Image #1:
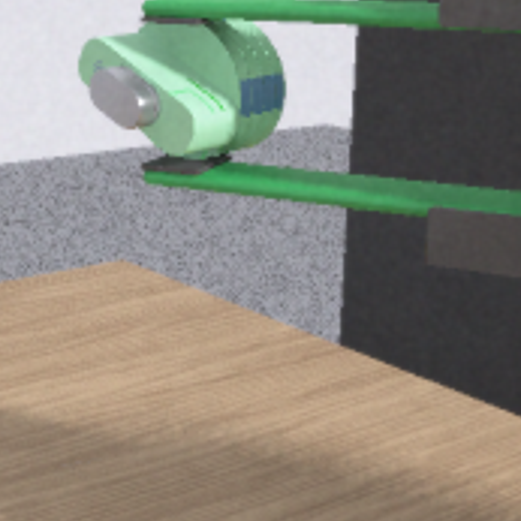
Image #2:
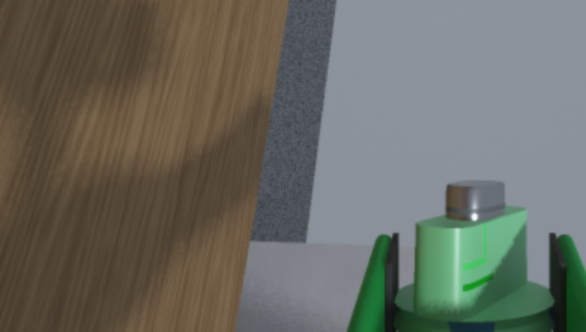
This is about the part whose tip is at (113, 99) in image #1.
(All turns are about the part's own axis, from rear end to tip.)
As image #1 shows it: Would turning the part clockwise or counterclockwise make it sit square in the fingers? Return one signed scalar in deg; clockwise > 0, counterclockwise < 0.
-26
